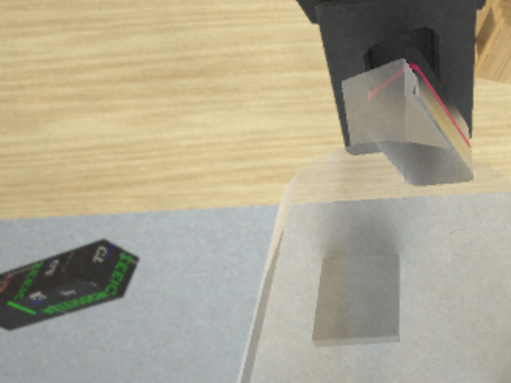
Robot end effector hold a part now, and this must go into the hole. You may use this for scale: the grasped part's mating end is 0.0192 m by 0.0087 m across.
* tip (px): [417, 96]
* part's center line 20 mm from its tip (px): [418, 226]
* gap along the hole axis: 2.3 mm
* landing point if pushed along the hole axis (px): [416, 85]
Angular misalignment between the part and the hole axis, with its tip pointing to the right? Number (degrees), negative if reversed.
4
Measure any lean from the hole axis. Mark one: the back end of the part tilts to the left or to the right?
left
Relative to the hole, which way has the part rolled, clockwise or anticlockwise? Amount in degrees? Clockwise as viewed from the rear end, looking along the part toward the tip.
anticlockwise, 24°
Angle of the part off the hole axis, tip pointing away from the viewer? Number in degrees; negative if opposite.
1
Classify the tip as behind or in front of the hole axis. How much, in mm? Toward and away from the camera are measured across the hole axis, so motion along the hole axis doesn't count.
behind, 0.4 mm
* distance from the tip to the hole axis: 1.8 mm
